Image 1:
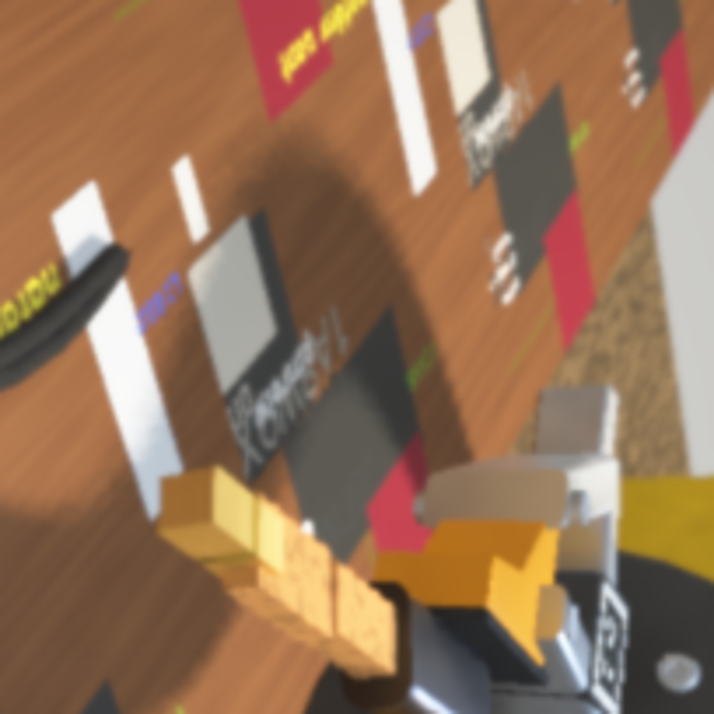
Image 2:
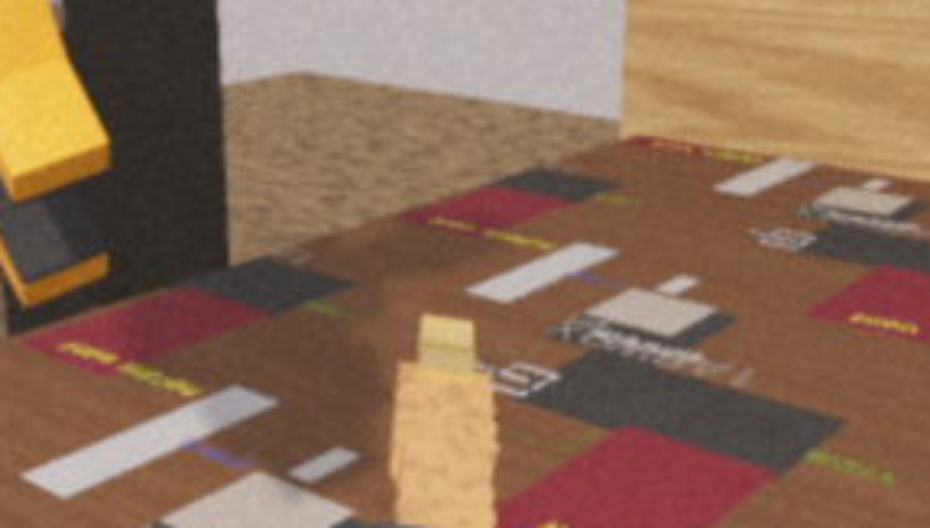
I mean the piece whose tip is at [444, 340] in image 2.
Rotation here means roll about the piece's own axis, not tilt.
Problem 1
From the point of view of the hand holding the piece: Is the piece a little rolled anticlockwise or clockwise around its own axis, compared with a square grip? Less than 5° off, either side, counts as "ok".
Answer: Clockwise
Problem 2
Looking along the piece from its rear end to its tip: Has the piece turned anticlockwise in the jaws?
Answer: No
